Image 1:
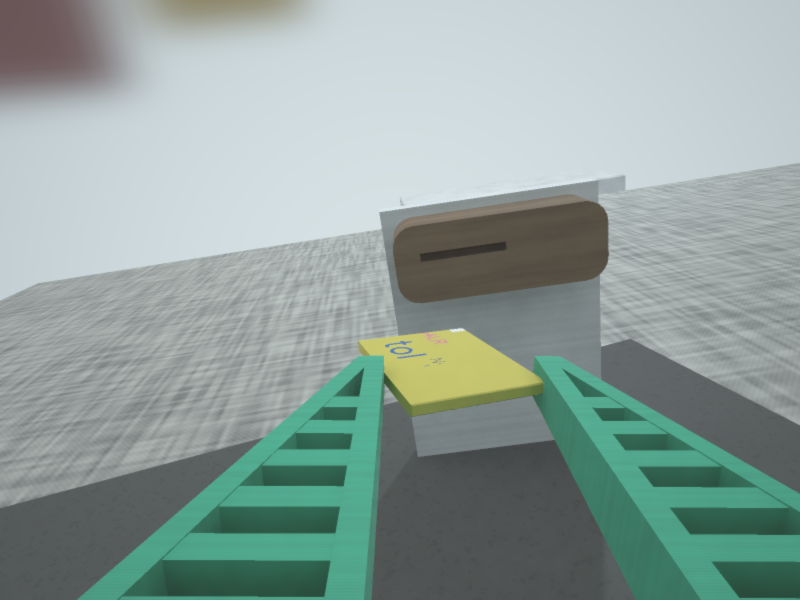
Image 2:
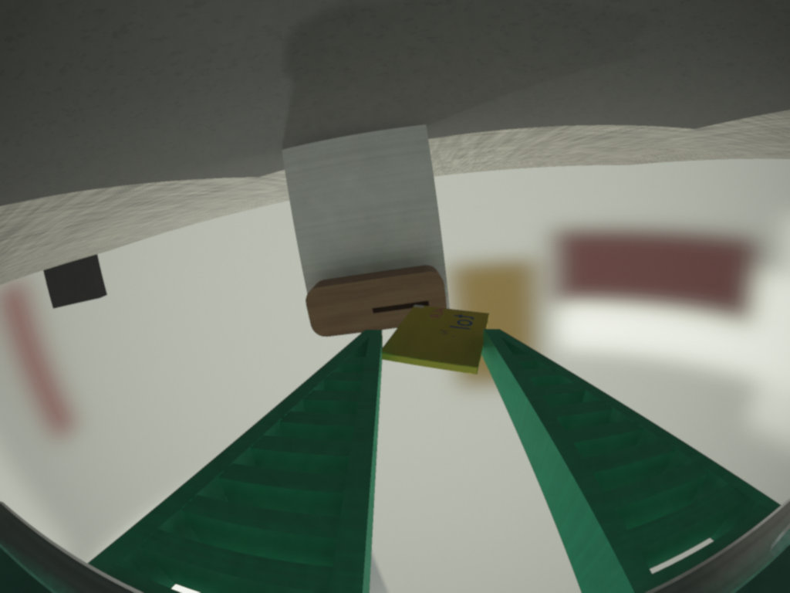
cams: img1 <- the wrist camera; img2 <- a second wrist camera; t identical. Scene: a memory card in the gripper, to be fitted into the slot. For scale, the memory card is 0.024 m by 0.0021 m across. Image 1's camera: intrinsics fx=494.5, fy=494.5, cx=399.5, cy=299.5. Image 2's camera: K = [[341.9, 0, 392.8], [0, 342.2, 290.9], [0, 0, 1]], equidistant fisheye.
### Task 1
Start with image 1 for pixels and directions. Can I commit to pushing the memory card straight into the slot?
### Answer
Not yet. Swing the memory card's back end 19 degrees left, pivoting on its leading end. Roll it 8 degrees counterclockwise, as seen from its back end. Move the memory card 17.6 mm right and 5.8 mm toward the camera. Then push it straight in.
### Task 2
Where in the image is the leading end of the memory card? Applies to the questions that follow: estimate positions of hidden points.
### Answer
(411, 338)
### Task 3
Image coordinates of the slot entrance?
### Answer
(463, 251)
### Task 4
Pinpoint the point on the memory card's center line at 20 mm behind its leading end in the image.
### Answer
(450, 371)
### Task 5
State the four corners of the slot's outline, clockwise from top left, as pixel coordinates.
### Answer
(419, 253), (505, 241), (506, 249), (420, 262)
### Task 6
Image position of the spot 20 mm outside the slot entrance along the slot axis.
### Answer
(473, 271)
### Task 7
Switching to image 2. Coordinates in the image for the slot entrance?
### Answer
(400, 307)
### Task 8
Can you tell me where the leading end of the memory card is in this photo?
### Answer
(451, 311)
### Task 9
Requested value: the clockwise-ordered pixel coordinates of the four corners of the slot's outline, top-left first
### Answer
(372, 308), (428, 300), (429, 305), (373, 313)
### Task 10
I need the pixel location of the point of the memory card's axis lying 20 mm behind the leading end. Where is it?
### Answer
(437, 340)
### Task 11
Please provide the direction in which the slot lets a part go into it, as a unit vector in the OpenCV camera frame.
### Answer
[0.01, -0.26, 0.96]
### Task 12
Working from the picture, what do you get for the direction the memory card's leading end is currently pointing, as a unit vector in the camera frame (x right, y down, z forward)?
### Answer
[0.33, -0.33, 0.89]
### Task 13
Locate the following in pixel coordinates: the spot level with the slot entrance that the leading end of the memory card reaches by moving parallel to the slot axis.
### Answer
(437, 283)
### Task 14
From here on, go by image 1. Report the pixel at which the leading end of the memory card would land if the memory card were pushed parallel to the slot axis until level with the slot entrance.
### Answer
(408, 287)
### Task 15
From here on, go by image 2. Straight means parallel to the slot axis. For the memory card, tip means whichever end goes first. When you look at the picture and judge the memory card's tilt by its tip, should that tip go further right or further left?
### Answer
The tip should go further left.
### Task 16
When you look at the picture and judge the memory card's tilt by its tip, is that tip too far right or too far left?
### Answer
The tip is too far right.
